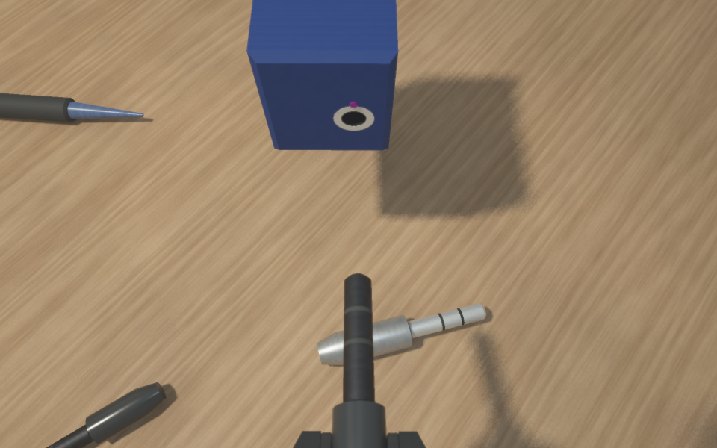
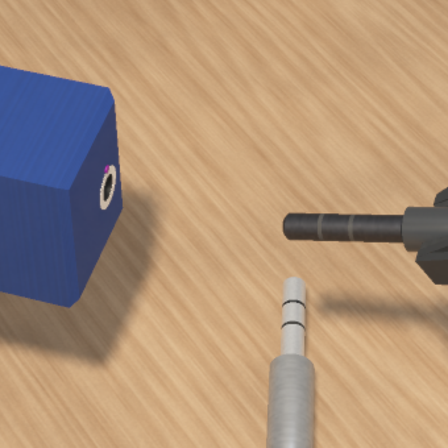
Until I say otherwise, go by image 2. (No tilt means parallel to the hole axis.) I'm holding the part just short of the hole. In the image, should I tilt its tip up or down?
Up

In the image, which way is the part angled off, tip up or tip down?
Tip down

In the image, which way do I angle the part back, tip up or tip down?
Tip up

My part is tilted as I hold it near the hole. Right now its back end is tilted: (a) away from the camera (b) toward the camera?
b

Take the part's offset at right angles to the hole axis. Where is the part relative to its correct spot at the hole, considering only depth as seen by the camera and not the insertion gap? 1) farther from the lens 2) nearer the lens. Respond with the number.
1

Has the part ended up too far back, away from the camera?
Yes

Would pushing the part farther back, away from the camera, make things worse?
Yes
